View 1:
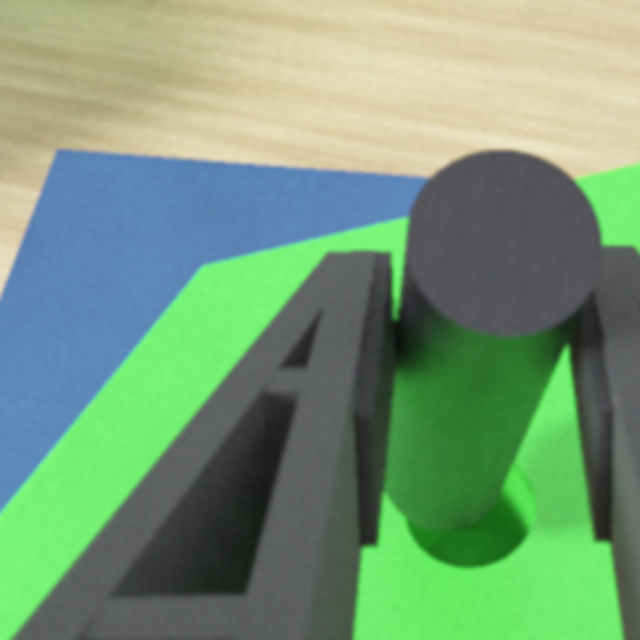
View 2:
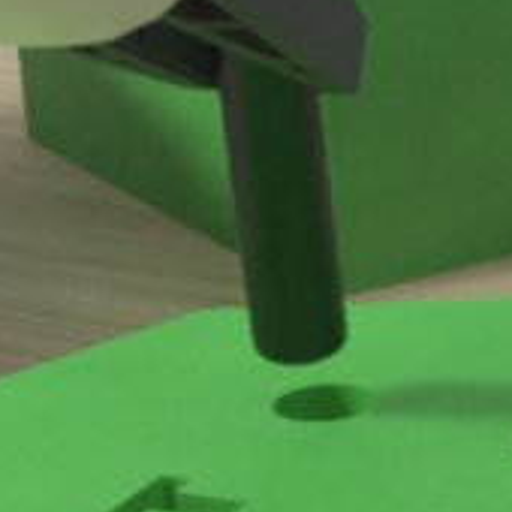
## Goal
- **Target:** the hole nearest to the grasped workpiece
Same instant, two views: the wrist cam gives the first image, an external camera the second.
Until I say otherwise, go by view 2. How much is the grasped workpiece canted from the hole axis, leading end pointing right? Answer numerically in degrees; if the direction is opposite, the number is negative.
2

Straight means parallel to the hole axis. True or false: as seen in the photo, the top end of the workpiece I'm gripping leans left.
True

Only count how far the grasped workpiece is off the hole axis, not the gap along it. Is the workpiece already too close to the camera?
No

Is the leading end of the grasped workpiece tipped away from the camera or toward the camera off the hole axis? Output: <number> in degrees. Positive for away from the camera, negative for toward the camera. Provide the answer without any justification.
17

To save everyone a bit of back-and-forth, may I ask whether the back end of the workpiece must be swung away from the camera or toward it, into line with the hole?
Away

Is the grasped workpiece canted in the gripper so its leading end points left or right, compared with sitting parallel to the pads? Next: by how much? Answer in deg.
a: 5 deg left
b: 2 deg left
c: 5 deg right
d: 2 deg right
a

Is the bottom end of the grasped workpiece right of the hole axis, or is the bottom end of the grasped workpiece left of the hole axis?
Left

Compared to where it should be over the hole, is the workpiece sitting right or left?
left
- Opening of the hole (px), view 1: (469, 505)
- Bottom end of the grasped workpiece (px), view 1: (443, 466)
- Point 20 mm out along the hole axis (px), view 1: (466, 414)
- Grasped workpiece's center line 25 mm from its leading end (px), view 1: (459, 406)
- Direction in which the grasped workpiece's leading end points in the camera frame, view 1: [-0.09, 0.44, 0.89]
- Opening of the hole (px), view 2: (325, 402)
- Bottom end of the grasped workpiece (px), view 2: (300, 336)
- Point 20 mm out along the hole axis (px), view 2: (313, 270)
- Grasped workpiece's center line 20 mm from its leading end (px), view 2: (285, 222)
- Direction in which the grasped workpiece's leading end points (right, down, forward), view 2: [0.16, 0.81, 0.56]
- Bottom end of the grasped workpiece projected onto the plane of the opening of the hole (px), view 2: (306, 403)
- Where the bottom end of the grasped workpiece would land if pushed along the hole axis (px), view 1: (445, 510)

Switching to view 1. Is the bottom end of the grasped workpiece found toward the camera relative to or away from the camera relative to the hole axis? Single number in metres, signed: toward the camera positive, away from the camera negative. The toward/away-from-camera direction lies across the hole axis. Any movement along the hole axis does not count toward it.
0.0004
